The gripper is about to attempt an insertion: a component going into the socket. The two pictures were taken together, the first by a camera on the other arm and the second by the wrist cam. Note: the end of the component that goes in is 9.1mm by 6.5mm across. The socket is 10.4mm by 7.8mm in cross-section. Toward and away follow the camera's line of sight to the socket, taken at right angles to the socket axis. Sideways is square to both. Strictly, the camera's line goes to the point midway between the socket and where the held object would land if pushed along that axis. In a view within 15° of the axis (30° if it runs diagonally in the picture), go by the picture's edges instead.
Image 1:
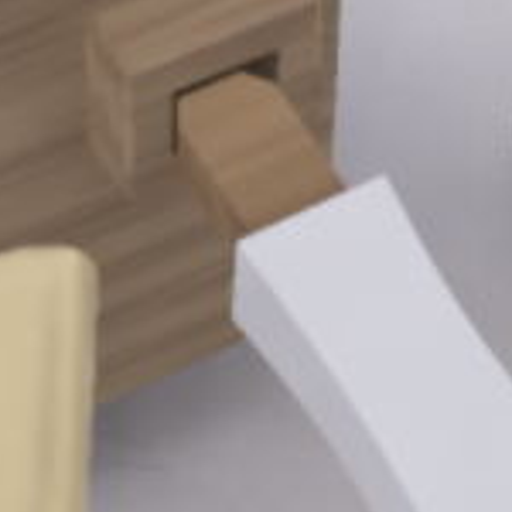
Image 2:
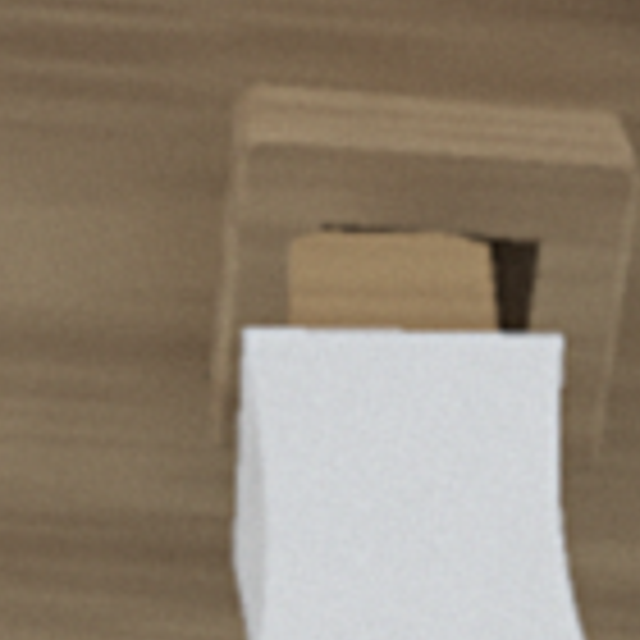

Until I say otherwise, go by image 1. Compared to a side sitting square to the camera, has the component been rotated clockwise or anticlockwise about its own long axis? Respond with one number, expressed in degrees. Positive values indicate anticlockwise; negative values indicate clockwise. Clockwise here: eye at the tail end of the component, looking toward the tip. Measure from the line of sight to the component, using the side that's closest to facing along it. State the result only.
-20
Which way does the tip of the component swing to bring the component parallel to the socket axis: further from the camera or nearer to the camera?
further
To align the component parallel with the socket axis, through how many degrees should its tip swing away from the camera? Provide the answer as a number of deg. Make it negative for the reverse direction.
7
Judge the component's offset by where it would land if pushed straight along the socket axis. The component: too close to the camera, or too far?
Too close
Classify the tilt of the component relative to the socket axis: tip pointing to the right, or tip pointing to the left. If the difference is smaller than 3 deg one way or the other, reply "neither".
right
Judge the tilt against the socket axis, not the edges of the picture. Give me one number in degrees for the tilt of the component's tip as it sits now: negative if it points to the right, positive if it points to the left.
-4°
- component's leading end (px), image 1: [208, 99]
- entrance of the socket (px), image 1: [225, 101]
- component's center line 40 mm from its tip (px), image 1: [457, 470]
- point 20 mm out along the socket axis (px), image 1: [349, 255]
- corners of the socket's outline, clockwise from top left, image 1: [172, 91], [279, 48], [277, 111], [172, 154]
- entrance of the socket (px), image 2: [422, 310]
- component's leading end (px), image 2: [383, 273]
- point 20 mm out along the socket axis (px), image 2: [451, 469]
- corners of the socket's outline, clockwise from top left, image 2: [323, 224], [541, 241], [519, 393], [306, 377]
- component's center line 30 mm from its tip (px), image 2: [404, 616]
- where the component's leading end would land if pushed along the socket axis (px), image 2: [382, 268]
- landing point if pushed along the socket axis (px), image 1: [204, 94]
